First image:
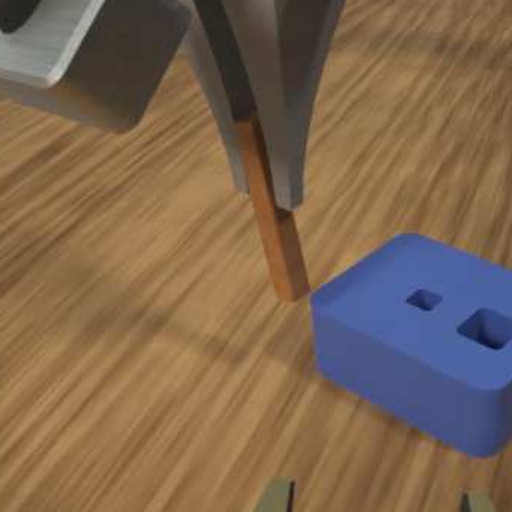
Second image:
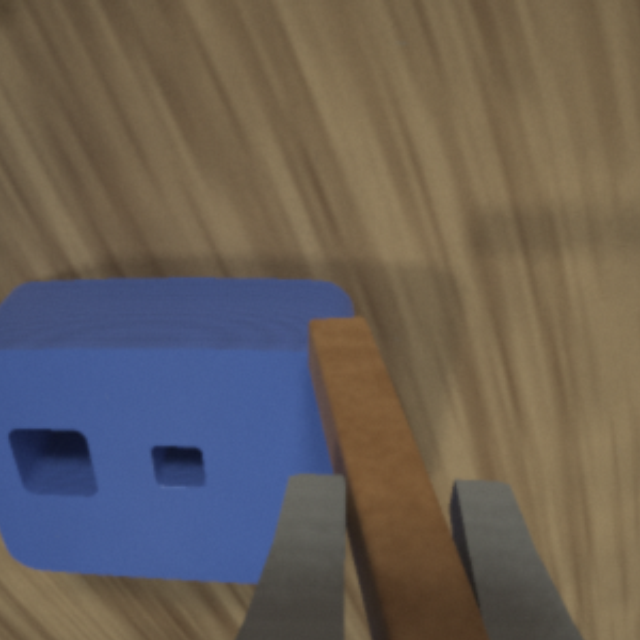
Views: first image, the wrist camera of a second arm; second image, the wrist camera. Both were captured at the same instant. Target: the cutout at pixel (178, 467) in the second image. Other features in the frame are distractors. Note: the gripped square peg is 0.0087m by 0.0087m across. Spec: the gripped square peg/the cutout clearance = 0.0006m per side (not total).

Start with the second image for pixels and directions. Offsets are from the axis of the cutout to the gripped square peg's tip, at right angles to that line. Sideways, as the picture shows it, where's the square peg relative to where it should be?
Too far right

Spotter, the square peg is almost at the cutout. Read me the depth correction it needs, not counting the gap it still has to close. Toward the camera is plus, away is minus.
-37.1 mm

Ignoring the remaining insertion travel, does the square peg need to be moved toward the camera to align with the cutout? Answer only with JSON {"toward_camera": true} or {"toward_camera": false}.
{"toward_camera": false}

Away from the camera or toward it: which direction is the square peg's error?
Toward the camera.

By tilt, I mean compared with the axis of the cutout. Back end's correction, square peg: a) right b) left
b

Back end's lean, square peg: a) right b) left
a

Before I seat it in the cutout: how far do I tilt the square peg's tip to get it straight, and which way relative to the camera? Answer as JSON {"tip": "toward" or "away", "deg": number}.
{"tip": "toward", "deg": 2}

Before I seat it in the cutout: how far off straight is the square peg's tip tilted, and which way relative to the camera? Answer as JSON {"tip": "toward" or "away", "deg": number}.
{"tip": "away", "deg": 2}
